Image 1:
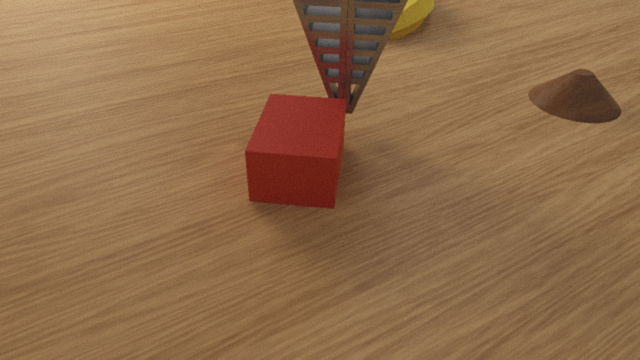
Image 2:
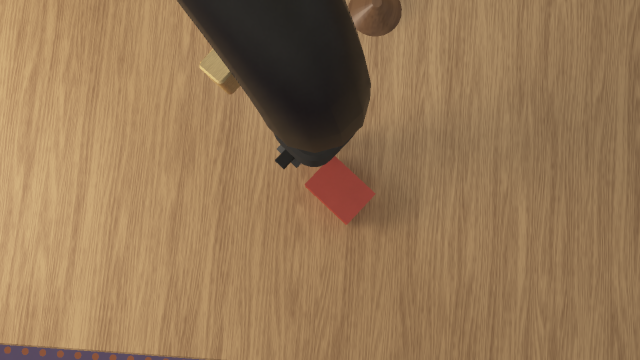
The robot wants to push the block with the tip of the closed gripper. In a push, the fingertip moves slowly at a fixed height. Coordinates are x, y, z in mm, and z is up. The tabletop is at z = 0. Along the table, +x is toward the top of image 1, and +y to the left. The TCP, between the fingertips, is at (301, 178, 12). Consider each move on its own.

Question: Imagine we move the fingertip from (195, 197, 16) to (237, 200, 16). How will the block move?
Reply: It slides along with almost no turn.

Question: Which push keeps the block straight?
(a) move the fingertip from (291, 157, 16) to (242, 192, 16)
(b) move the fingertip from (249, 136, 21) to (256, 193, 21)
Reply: (b)

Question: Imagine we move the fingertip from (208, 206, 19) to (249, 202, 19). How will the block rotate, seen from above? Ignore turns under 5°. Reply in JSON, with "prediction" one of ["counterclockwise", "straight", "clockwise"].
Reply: {"prediction": "straight"}
